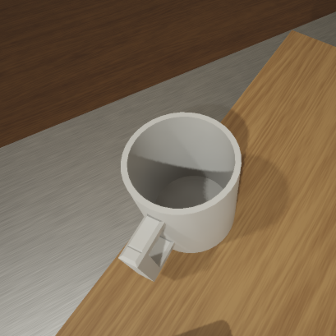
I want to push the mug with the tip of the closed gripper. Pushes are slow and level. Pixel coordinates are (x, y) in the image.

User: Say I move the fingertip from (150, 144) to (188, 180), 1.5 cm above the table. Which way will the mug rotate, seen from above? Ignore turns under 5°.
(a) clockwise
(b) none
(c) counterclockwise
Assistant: a
